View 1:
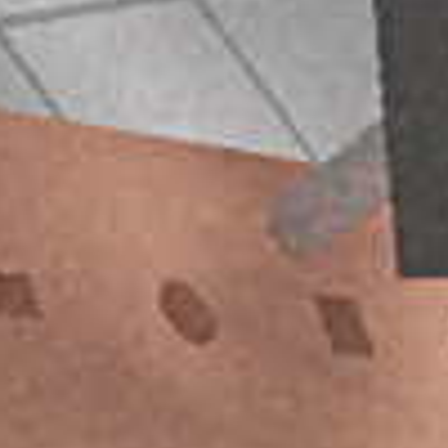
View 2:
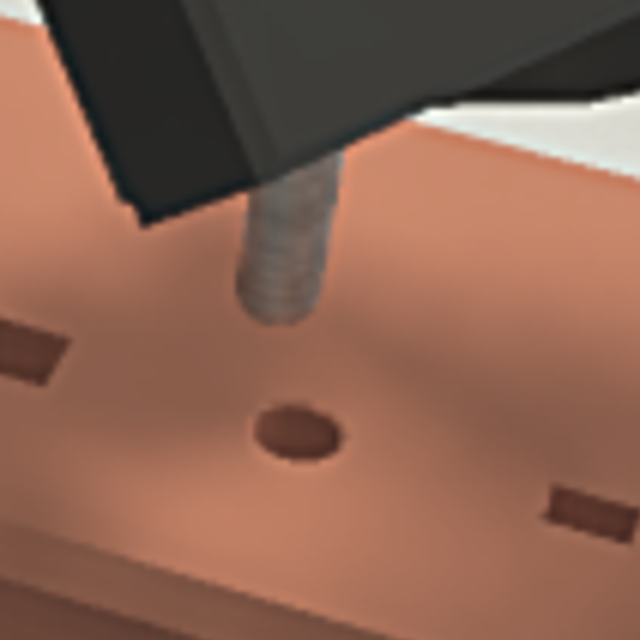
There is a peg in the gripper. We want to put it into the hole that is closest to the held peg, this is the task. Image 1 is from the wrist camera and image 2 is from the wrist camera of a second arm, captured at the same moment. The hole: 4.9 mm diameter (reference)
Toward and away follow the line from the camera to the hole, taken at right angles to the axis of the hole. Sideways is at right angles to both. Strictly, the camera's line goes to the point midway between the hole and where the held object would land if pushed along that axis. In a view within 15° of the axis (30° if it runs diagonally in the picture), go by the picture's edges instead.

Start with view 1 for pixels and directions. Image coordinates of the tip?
(279, 240)
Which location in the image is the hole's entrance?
(189, 311)
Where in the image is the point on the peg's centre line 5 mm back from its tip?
(328, 203)
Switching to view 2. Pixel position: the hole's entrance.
(297, 430)
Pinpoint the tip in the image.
(272, 317)
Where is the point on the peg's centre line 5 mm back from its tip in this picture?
(285, 242)
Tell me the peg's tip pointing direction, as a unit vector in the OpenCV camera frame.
[-0.01, 0.77, 0.64]
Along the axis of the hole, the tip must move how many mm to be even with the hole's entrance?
8 mm
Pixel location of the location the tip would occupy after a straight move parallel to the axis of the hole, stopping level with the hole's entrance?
(253, 433)
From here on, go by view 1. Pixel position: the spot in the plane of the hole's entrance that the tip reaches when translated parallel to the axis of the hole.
(204, 296)
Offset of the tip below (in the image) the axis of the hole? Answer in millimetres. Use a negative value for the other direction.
0
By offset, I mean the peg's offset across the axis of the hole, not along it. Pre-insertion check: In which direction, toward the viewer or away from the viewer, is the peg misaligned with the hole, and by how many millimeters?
Away from the viewer, 2 mm
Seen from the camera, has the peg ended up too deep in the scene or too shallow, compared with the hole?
Too deep
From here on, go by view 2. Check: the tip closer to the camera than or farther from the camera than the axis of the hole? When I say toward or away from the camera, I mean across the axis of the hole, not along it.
Closer
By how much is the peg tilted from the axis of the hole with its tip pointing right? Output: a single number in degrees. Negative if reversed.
0
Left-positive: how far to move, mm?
-2 mm
